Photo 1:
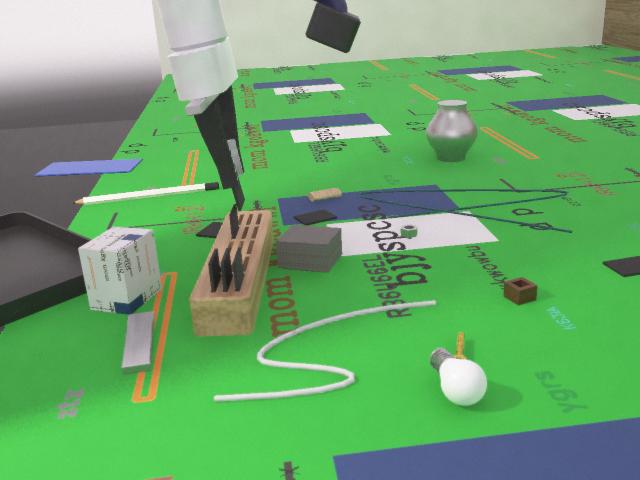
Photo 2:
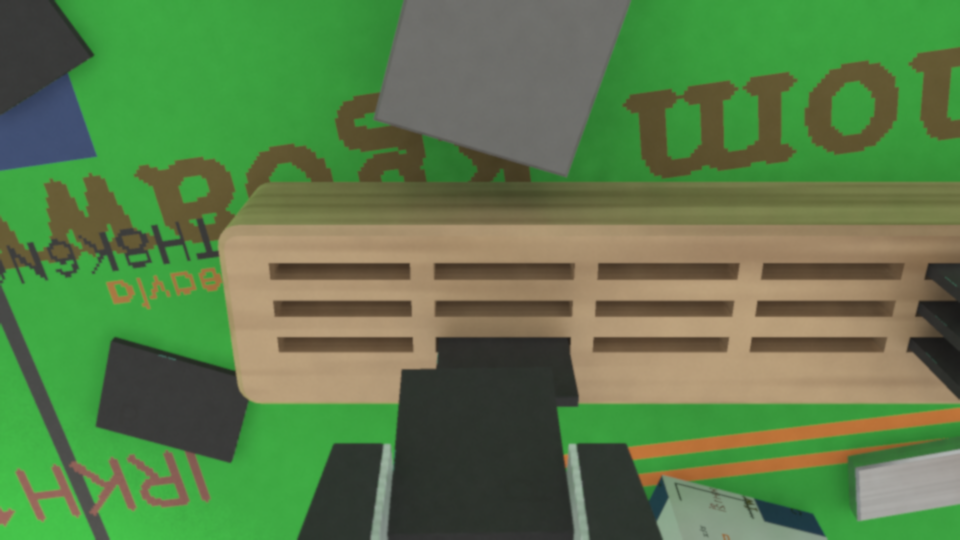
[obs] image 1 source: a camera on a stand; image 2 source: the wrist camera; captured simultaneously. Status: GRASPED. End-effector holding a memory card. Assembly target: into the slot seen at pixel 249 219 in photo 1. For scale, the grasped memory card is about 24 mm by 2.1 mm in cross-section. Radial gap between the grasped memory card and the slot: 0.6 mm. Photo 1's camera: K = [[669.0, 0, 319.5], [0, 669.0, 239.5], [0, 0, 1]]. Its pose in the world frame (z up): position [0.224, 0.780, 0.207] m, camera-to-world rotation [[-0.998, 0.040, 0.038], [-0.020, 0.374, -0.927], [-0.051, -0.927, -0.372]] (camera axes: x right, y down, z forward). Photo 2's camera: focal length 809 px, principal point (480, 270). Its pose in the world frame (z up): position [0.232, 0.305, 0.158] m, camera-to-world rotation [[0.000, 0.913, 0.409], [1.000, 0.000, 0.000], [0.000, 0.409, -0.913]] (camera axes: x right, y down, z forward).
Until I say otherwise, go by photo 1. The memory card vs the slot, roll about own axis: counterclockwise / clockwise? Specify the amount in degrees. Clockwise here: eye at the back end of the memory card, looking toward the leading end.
0°
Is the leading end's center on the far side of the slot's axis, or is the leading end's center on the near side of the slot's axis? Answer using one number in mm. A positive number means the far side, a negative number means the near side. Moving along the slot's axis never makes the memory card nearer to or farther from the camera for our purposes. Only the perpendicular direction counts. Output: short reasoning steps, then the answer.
Photo 1: leading end at (241, 205), slot at (249, 219)
Photo 2: leading end at (476, 372), slot at (342, 308)
Let g be the gap along the axis, d the offset away from photo 1's camera, and s the offset to the right in photo 1
s ≈ -5.0 mm
In photo 1 it looks 10.8 mm out along the axis: 0.94 g + 0.34 d = 10.8
In photo 2 it looks 23.4 mm across the axis (right is positive): -0.87 d - 0.49 s = 23.4
Solving: g = 20.2 mm, d = -24.1 mm
Answer: -24.1
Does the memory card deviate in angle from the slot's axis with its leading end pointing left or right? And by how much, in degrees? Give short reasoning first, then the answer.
Leading end at (241, 205)
10 mm back along its center line: (238, 193)
If it were straight, that would be at (240, 192)
The difference has a component of 2.4 px left
At about 1.35 px/mm, that's 2.4 / 1.35 = 1.8 mm
Its back end leans asin(1.8 / 10) = 10° that way, so its leading end points right
Answer: Right, 10°
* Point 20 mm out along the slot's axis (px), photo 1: (247, 195)
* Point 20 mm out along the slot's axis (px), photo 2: (323, 365)
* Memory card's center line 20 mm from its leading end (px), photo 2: (479, 467)
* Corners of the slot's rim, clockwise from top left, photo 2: (272, 300), (411, 300), (412, 316), (274, 316)
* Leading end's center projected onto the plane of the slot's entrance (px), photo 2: (476, 314)
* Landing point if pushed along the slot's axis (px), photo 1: (244, 230)
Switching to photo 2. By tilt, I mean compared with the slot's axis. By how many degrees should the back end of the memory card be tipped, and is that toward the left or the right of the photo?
3°, toward the left.
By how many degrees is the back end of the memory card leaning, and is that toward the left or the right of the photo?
3°, toward the right.
